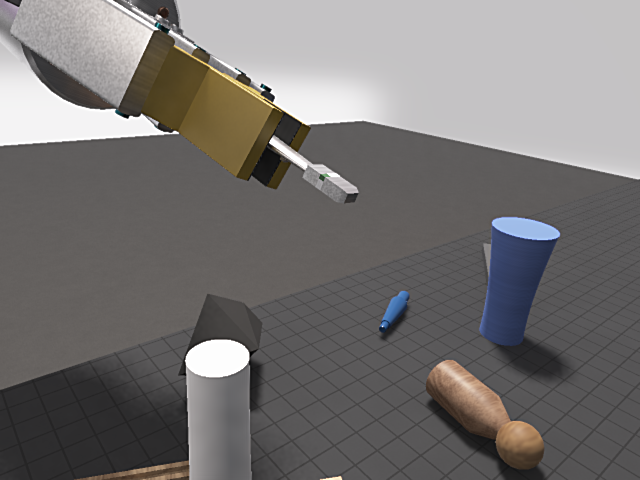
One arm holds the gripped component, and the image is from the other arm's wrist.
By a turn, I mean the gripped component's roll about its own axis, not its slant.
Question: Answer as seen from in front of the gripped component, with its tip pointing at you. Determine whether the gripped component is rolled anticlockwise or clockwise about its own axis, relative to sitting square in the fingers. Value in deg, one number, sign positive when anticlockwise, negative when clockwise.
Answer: 15
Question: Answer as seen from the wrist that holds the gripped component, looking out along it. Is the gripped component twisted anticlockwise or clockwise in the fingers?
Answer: Clockwise
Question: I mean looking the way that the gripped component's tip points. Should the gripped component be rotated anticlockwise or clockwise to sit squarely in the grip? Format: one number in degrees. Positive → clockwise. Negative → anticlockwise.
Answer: -15
